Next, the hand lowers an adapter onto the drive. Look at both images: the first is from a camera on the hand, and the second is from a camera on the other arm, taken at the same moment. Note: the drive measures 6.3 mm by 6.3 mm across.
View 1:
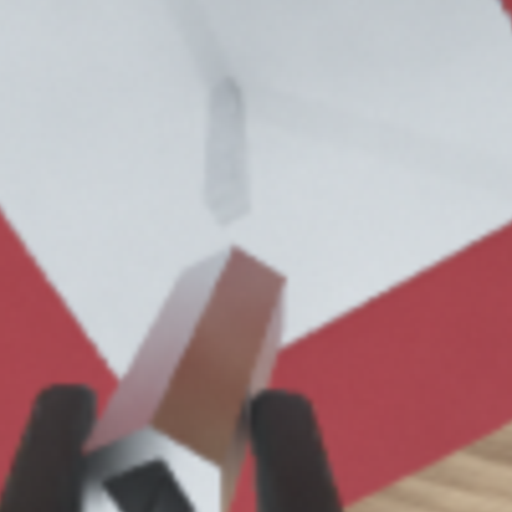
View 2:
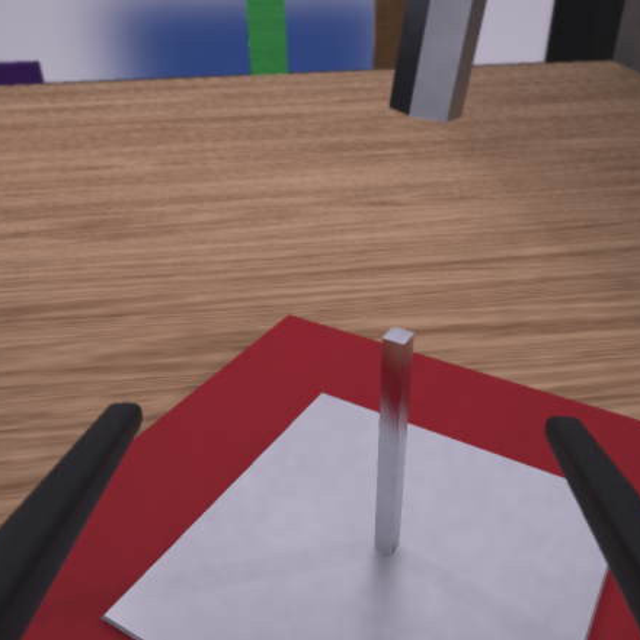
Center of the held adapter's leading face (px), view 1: (233, 299)
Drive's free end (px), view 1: (227, 204)
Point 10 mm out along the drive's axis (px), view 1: (227, 223)
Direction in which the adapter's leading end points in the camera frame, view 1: [0.21, -0.38, 0.90]
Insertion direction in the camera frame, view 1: [0.05, -0.39, 0.92]
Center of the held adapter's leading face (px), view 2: (424, 113)
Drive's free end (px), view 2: (398, 335)
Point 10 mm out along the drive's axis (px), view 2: (400, 301)
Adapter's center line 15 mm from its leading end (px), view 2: (440, 31)
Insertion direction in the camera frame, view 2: [0.01, 0.82, 0.58]
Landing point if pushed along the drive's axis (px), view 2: (409, 347)
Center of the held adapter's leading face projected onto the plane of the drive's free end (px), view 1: (231, 170)

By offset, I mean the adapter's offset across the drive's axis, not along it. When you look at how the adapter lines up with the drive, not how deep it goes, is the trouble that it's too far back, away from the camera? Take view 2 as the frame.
No

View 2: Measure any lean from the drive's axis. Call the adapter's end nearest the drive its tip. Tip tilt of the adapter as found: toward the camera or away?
As found, the tip is tilted 5.3° toward the camera.

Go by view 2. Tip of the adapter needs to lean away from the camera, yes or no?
Yes

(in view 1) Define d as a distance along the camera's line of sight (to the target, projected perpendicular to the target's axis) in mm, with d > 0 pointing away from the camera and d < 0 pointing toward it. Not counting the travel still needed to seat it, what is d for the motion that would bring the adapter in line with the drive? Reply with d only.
5.9

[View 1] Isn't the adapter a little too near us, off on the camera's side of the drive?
Yes
